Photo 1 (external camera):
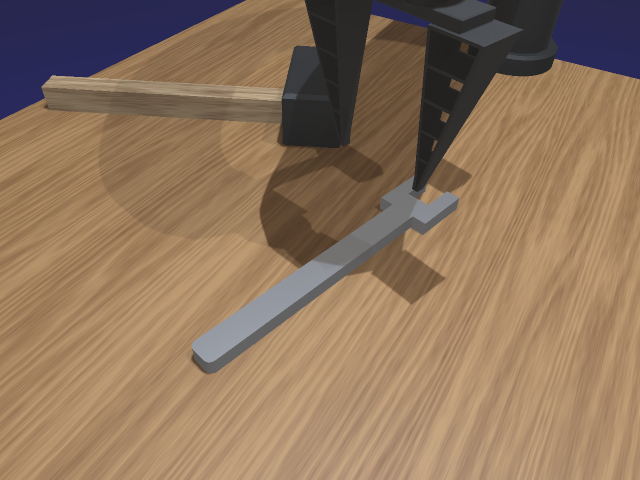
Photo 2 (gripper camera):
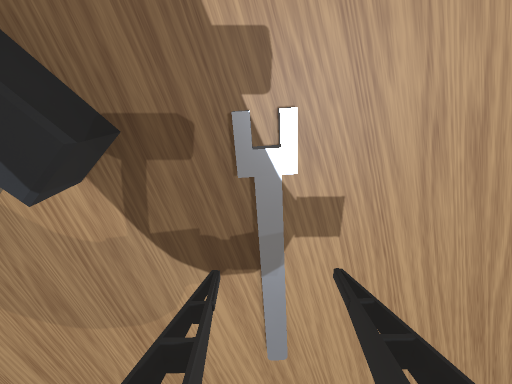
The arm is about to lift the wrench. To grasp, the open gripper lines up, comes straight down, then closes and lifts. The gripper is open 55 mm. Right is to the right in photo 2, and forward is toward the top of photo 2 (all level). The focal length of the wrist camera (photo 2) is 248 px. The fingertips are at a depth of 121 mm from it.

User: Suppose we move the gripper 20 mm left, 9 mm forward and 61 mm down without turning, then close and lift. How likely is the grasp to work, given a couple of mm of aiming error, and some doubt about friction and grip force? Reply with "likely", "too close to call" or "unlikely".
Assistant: too close to call

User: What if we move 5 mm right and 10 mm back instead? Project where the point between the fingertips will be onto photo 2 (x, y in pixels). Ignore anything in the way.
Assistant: (286, 289)

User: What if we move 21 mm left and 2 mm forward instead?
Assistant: (233, 270)

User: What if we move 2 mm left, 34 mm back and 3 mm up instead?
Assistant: (271, 331)
